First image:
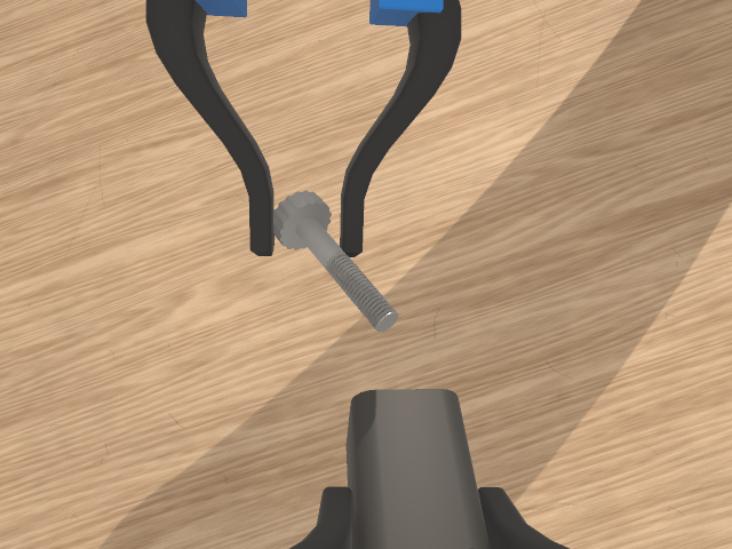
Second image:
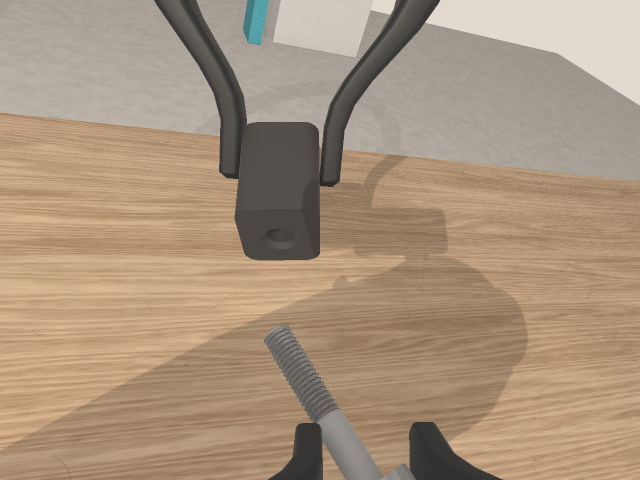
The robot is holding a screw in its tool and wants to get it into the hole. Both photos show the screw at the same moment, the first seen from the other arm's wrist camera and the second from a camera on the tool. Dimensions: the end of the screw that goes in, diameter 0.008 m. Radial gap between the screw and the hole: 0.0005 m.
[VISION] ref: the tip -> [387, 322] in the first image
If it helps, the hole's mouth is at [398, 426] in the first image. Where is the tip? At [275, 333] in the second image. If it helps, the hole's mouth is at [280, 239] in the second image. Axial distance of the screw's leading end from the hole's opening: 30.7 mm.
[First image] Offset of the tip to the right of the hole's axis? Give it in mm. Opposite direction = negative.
0
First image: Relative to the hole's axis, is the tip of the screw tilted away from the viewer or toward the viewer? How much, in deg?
Away, 10 degrees
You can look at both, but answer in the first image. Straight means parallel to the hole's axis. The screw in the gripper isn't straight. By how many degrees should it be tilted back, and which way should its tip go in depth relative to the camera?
10°, tip toward the camera
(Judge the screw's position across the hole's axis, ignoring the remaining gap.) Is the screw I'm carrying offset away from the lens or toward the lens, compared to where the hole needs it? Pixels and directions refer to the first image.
It's offset toward the lens.
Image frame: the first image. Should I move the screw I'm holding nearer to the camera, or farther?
I should move it farther.
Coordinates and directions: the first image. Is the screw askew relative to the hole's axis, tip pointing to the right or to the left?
Right
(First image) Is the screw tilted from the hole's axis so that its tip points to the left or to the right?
Right
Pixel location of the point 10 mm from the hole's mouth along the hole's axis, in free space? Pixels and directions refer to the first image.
[394, 390]
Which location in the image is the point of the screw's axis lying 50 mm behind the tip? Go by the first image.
[297, 215]
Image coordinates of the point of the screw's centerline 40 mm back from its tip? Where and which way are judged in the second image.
[360, 471]
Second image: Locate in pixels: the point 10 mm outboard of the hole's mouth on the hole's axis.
[279, 268]
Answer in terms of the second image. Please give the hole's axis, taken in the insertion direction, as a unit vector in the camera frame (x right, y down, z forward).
[-0.01, -0.86, 0.51]
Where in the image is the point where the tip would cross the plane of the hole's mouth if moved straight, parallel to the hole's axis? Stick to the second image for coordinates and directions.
[279, 236]
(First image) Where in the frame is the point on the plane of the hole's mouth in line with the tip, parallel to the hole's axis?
[399, 422]
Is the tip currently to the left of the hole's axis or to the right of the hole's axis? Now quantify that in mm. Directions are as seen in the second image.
0 mm
